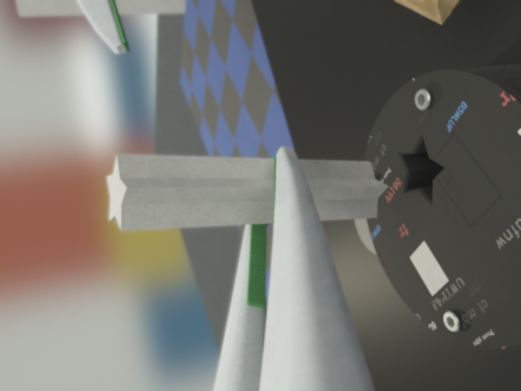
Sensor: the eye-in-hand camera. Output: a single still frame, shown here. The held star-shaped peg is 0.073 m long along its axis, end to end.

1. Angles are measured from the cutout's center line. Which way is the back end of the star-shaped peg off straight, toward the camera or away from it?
Toward the camera, by 11°.
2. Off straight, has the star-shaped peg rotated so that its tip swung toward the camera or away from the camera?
Away from the camera
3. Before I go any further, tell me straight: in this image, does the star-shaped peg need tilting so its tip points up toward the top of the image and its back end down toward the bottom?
Yes
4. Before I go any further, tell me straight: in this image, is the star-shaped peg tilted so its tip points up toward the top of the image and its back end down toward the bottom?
No
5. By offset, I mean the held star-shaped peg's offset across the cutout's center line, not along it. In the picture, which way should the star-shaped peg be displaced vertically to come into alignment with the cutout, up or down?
Up
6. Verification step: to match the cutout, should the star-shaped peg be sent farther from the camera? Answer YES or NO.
YES
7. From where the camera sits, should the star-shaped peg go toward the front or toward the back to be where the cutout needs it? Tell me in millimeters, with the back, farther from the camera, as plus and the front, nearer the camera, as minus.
+6.5 mm
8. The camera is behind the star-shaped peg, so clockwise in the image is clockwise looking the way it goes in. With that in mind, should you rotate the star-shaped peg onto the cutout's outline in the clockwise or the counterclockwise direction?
Rotate it in the clockwise direction.
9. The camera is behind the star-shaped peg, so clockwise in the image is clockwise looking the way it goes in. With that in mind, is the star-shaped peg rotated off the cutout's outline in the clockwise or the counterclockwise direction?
It's rotated off in the counterclockwise direction.
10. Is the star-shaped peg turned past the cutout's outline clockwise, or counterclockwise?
counterclockwise
